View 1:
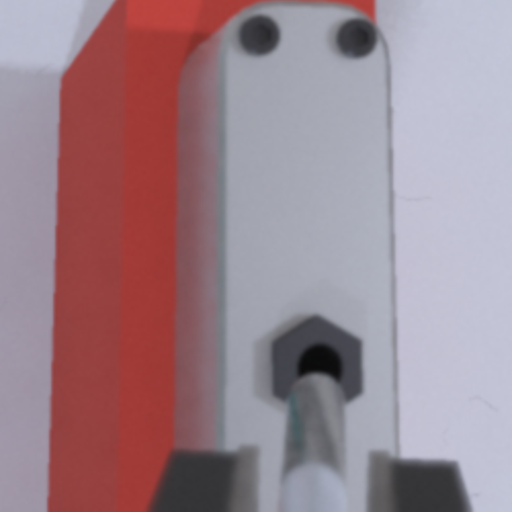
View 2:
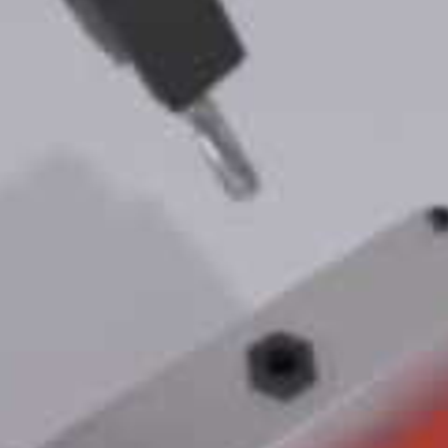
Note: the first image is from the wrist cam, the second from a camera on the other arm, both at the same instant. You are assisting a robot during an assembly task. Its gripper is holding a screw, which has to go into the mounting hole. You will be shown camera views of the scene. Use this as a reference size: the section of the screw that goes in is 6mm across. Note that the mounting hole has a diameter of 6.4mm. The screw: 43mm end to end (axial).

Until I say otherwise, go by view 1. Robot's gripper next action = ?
Swing the screw's rear end 15° right and 16° toward the top of the picture, pivoting on its tip. Move the screw 11 mm right and 1 mm toward the top of the picture. Then push it straight in.
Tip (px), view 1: (316, 401)
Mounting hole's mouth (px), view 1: (320, 368)
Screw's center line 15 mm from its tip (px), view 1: (313, 462)
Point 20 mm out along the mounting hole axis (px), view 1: (363, 377)
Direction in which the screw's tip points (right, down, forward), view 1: [0.00, -0.04, 1.00]
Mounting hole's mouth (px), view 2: (281, 361)
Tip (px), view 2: (244, 188)
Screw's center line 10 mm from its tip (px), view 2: (220, 150)
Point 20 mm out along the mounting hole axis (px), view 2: (286, 301)
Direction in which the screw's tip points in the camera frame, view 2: [0.30, 0.53, 0.79]
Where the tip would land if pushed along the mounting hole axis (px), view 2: (240, 320)
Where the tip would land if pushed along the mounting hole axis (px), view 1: (236, 376)
